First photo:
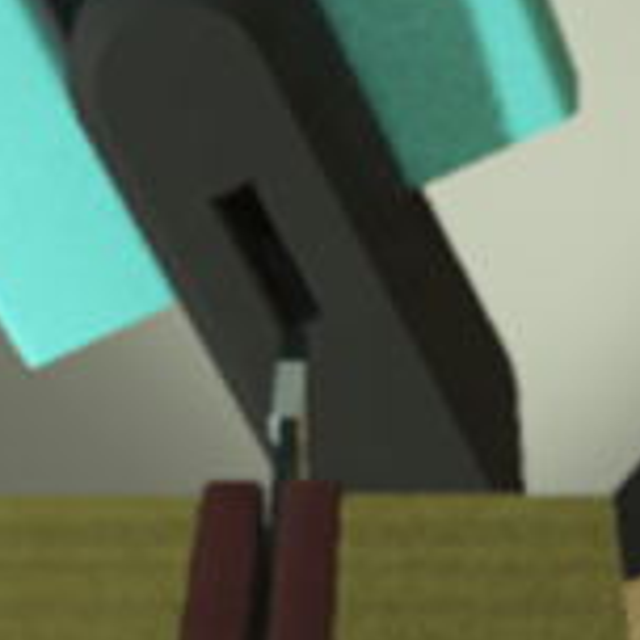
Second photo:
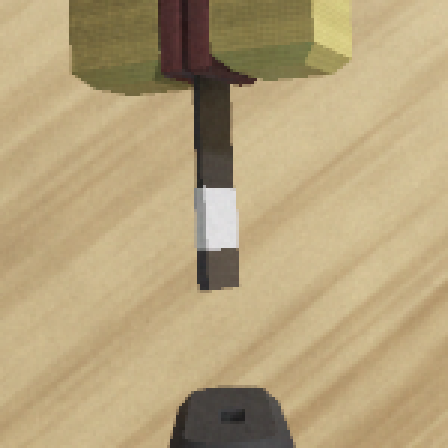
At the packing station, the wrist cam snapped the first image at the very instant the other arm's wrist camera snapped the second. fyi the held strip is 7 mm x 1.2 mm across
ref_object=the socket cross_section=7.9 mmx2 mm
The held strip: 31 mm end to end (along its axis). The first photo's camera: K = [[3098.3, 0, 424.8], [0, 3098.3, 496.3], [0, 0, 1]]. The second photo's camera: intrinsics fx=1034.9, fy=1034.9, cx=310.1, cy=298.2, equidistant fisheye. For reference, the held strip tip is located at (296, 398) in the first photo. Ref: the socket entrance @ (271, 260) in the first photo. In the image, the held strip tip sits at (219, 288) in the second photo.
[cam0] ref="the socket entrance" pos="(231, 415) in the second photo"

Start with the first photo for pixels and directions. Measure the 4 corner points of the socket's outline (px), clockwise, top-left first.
(216, 201), (252, 184), (325, 318), (289, 335)
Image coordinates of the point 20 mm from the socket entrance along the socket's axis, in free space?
(250, 425)
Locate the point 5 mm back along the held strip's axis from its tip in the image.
(291, 443)
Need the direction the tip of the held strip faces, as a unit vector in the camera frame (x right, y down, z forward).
[0.00, -0.43, 0.90]
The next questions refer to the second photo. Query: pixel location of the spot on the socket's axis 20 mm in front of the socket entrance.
(222, 211)
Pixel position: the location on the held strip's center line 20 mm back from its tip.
(212, 89)
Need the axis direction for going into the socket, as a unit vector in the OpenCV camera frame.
[0.04, 1.00, 0.06]
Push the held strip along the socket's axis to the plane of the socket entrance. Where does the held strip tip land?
(225, 411)
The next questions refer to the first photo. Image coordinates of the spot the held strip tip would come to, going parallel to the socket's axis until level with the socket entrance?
(305, 298)
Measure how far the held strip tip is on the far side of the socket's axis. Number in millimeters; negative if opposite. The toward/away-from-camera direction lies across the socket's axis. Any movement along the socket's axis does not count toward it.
1.8
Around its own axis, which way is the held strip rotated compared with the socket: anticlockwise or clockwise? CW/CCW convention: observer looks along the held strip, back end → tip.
clockwise
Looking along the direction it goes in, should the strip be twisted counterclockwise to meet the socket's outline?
Yes.
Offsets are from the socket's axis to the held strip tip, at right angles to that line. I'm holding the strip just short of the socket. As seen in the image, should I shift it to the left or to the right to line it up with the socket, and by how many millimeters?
To the left, 1.9 mm
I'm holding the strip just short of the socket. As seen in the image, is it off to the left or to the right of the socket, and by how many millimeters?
To the right, 1.9 mm
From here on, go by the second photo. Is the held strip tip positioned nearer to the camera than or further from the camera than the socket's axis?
further
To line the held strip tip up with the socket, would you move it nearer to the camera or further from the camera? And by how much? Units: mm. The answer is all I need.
nearer, 2.6 mm
